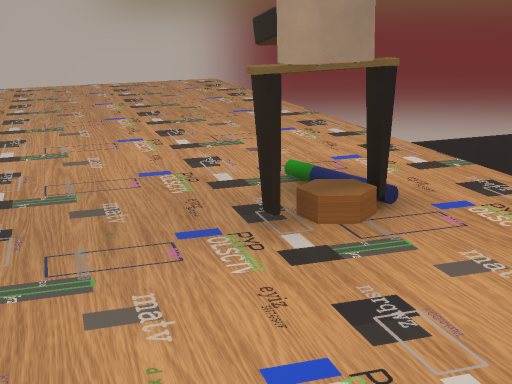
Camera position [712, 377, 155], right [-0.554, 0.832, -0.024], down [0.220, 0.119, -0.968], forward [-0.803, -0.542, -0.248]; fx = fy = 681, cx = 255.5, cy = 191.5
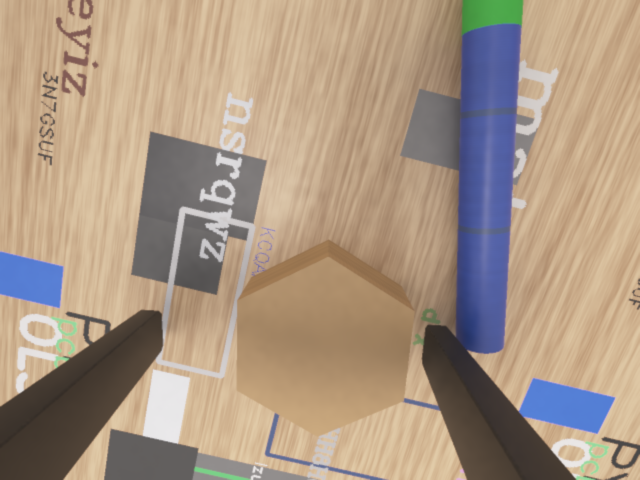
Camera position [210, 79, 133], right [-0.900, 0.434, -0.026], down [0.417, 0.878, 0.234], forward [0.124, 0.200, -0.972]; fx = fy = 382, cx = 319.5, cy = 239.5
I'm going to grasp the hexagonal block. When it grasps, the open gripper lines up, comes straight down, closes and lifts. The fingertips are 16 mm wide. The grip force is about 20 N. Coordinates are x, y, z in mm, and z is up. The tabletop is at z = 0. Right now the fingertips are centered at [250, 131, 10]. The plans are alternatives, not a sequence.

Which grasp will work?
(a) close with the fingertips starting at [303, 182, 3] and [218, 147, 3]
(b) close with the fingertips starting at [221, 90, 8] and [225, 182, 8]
(b)
